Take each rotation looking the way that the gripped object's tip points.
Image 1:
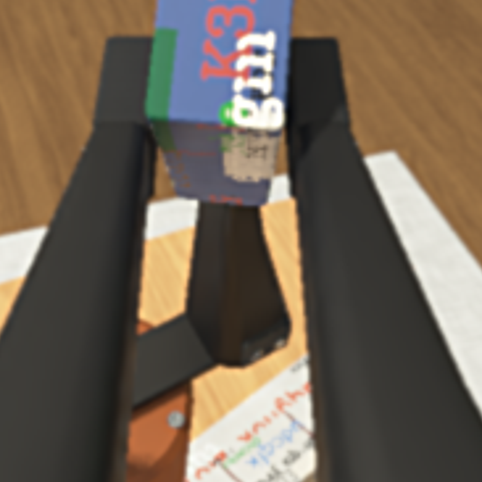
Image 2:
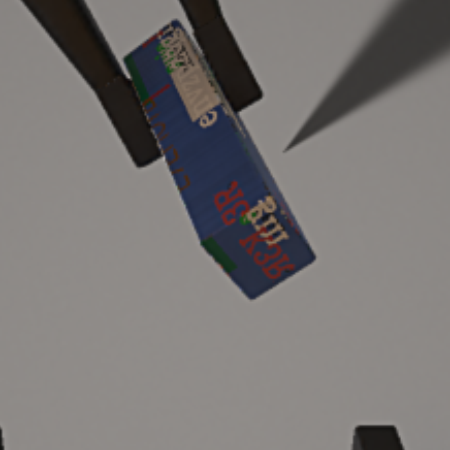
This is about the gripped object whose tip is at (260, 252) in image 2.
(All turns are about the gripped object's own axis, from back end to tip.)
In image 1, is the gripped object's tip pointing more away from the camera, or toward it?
Away
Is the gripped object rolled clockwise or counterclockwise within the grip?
Clockwise
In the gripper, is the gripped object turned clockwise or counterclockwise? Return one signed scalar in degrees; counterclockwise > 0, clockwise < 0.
-5
